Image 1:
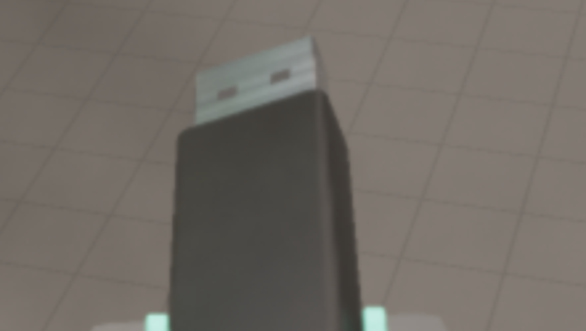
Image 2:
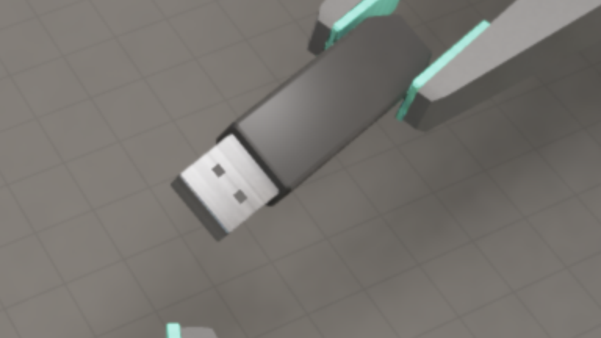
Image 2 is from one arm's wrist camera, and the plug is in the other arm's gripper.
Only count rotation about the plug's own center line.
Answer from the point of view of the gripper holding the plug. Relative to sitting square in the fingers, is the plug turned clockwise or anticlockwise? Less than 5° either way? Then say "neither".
anticlockwise
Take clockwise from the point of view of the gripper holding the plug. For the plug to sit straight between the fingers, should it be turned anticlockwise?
no
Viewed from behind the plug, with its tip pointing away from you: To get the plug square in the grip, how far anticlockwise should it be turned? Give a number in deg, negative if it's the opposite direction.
-18
